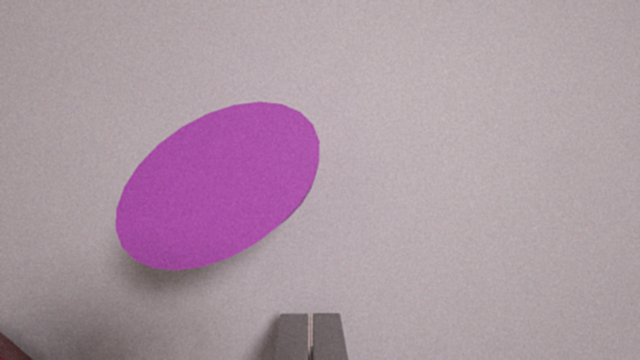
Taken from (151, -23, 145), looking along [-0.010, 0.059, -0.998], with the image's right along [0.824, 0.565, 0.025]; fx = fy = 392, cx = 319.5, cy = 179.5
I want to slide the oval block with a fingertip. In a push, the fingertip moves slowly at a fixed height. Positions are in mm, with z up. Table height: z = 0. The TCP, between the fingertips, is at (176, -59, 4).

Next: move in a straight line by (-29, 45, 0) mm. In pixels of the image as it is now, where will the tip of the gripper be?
(313, 175)

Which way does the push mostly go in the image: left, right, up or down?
up

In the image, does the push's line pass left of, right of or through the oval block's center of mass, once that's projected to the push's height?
Right of it

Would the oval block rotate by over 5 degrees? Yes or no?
Yes
